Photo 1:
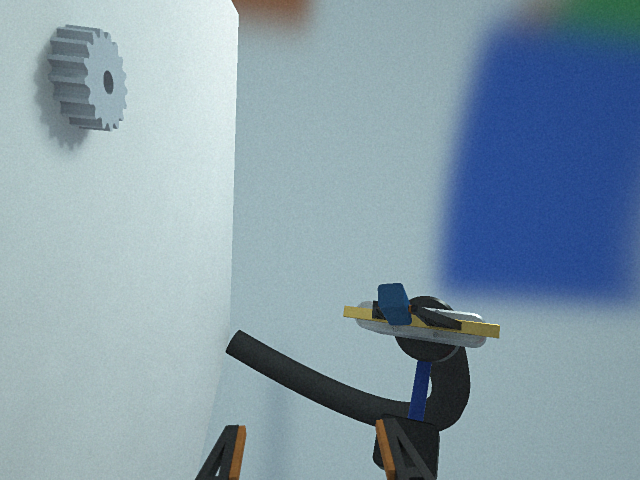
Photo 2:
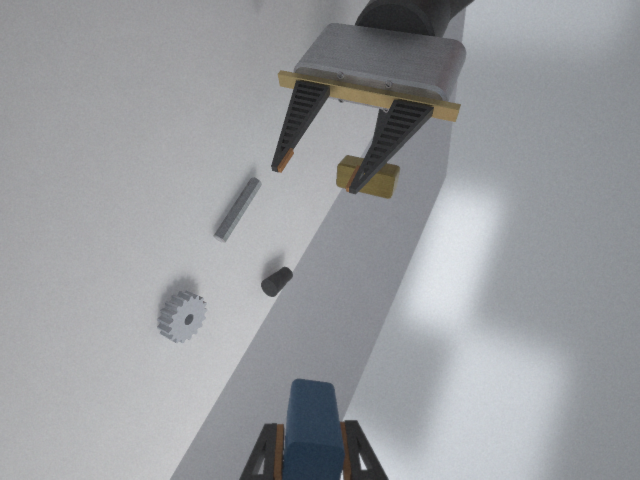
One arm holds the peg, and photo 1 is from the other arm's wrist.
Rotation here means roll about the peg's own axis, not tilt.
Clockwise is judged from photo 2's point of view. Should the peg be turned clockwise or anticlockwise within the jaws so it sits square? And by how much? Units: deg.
anticlockwise, 11°
